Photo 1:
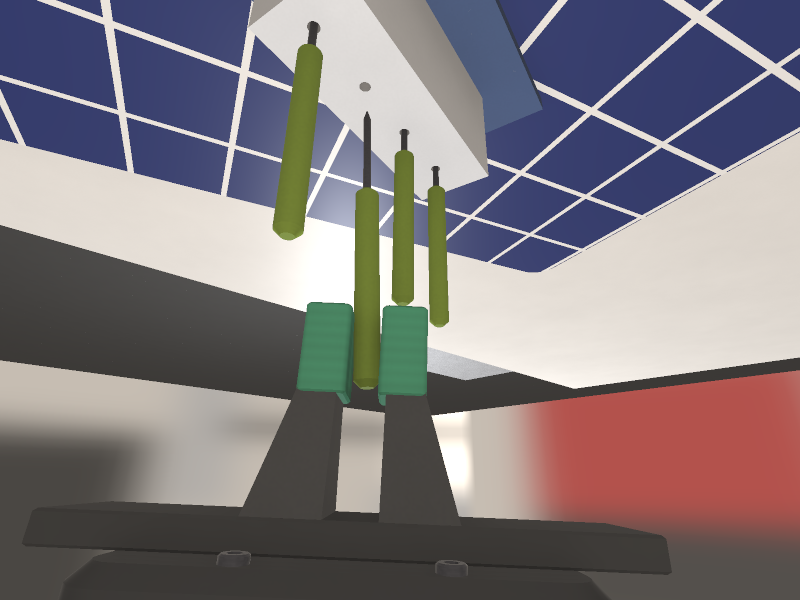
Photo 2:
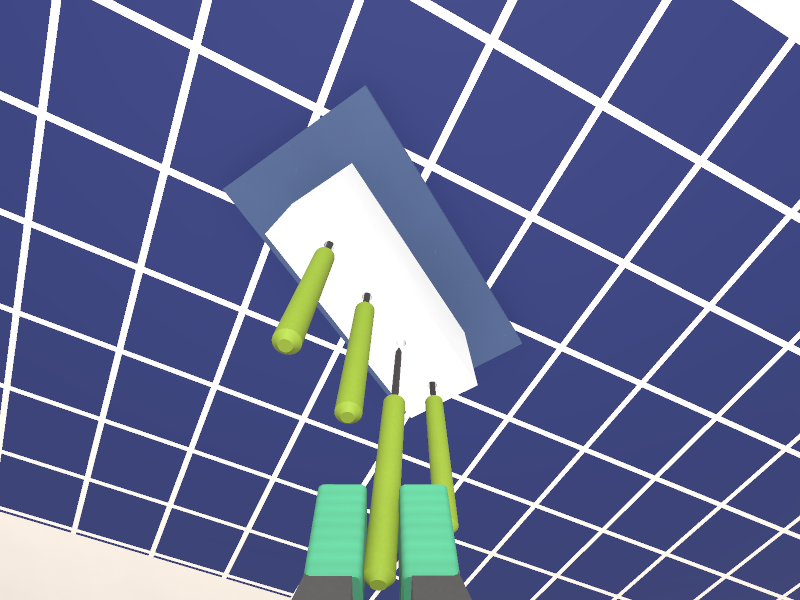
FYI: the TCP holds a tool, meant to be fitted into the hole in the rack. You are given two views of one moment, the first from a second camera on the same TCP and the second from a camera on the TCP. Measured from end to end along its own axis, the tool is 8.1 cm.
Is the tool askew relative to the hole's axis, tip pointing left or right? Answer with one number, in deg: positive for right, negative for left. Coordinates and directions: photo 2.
2.3
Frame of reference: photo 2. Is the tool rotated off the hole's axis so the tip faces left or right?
Right
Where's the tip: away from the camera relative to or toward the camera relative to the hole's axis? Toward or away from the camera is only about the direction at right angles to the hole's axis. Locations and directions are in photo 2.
Toward
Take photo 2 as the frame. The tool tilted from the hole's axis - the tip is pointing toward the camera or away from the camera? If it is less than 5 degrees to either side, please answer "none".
none
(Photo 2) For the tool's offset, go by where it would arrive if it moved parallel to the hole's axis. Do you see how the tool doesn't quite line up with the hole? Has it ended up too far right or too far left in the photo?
It's ended up too far left.
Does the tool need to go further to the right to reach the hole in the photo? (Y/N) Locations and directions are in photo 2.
Y
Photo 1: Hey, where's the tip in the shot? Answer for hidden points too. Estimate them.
(367, 111)
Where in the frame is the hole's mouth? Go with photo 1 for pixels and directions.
(365, 86)
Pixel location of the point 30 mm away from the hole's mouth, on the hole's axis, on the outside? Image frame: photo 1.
(360, 169)
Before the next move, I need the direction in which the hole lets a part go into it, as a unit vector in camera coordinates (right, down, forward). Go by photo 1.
[0.01, -0.93, 0.38]
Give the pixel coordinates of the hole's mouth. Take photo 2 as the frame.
(401, 343)
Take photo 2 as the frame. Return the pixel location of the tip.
(399, 347)
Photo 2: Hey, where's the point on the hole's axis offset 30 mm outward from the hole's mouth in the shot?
(401, 395)
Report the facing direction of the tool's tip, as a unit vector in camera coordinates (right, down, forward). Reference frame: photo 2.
[0.05, -0.44, 0.90]
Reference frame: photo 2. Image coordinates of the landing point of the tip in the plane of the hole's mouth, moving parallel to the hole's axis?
(399, 337)
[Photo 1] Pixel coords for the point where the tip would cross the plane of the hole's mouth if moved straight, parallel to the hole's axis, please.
(368, 93)
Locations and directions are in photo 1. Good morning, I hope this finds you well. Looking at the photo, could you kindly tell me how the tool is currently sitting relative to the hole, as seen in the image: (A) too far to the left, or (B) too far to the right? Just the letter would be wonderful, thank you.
B
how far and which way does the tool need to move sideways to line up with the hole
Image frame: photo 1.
1.0 mm left
